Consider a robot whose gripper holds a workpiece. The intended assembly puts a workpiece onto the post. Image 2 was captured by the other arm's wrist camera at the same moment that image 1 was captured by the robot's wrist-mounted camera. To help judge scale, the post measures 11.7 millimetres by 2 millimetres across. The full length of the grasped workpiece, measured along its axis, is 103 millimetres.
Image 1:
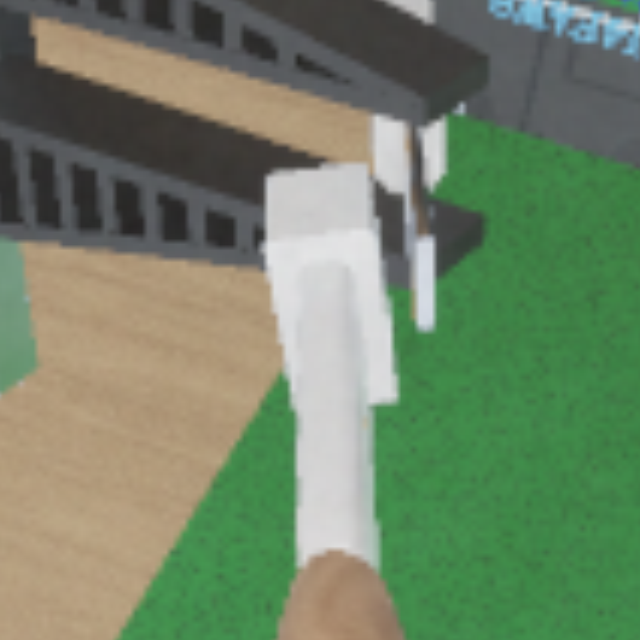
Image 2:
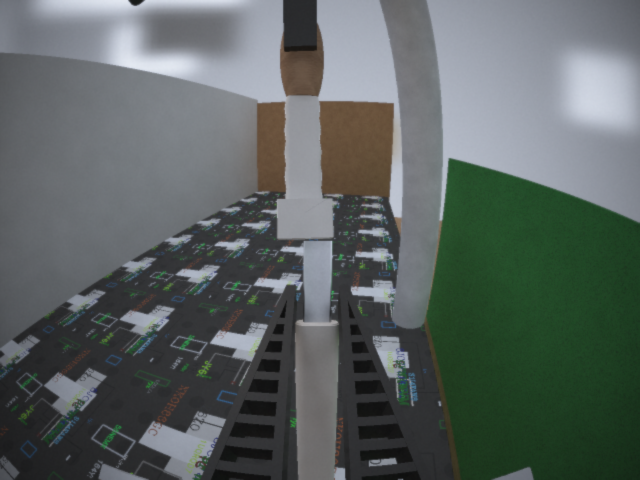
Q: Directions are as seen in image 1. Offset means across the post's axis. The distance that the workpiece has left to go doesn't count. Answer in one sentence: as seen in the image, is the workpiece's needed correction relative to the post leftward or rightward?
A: Its needed correction is rightward.

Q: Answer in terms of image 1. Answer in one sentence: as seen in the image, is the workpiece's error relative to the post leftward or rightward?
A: Its error is leftward.

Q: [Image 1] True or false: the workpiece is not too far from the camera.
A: True

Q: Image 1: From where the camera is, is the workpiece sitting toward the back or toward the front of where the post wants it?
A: front

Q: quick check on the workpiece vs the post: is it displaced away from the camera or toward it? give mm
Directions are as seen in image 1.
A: toward the camera, 5 mm

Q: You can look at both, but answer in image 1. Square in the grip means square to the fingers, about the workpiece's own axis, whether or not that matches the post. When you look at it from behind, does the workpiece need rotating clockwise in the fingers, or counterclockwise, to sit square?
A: clockwise

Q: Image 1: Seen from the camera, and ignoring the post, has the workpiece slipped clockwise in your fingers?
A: No

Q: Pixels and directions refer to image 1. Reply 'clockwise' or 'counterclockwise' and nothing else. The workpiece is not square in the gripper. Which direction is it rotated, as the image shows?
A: counterclockwise

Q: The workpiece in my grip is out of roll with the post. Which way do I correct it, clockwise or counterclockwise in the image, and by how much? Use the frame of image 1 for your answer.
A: Clockwise, by 7°.

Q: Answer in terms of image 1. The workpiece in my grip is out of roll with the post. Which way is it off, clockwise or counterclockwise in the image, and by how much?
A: Counterclockwise, by 7°.

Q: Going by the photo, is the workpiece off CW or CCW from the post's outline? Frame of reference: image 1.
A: It's off 7° CCW.

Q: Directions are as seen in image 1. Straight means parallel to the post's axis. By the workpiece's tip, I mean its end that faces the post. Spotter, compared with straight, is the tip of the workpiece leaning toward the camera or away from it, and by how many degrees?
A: Away from the camera, 2°

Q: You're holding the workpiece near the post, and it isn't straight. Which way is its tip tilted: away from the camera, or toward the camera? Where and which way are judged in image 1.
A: away

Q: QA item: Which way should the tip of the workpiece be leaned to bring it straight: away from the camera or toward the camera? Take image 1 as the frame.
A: The tip should be leaned 2° toward the camera.
